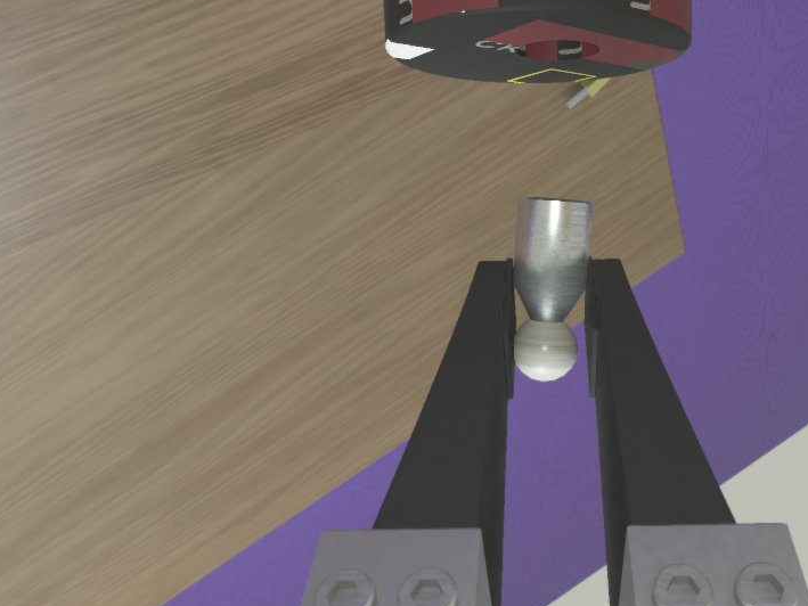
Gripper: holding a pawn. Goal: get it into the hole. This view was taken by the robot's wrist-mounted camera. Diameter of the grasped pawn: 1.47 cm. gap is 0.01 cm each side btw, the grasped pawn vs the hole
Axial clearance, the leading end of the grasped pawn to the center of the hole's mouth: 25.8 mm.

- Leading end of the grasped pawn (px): (555, 199)
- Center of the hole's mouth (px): (558, 50)
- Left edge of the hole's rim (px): (516, 51)
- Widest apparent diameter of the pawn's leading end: 70 px
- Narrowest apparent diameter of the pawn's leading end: 3 px
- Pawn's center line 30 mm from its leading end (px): (544, 350)
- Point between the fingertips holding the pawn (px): (549, 291)
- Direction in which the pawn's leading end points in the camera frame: [0.07, -0.99, -0.13]
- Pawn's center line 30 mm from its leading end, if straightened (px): (558, 351)
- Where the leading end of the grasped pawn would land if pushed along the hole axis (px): (553, 61)
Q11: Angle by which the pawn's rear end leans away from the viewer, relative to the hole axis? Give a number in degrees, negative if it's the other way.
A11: -1
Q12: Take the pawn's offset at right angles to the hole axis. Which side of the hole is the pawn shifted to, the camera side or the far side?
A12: The far side, 8.4 mm.
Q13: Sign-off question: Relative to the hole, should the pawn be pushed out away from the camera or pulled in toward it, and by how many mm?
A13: In toward the camera, 8.4 mm
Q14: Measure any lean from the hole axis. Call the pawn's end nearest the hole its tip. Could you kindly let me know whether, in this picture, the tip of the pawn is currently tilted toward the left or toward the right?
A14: The tip is tilted toward the right.
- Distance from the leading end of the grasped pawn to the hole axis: 8.5 mm
